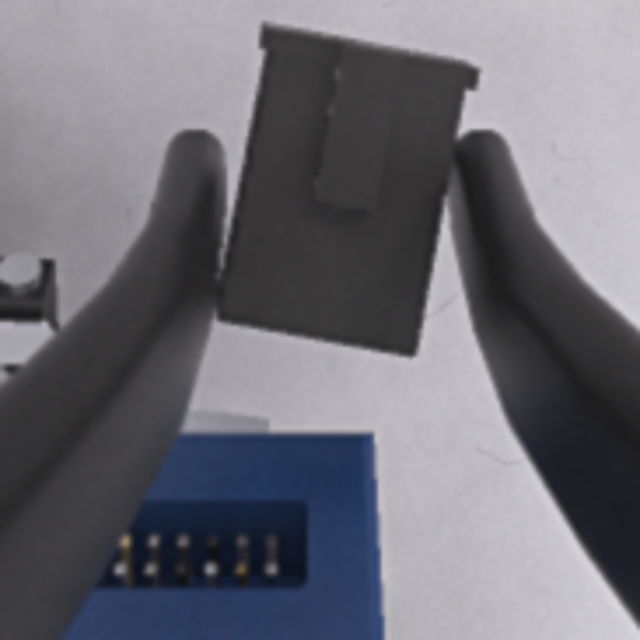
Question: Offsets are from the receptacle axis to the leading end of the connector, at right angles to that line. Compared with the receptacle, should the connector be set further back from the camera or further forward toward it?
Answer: Further forward

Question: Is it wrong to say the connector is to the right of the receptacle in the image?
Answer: No

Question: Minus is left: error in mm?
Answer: 11 mm

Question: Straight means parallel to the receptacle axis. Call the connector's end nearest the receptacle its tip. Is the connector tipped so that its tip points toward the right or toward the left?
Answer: Its tip points toward the left.

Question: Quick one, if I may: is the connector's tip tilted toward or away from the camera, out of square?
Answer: Toward
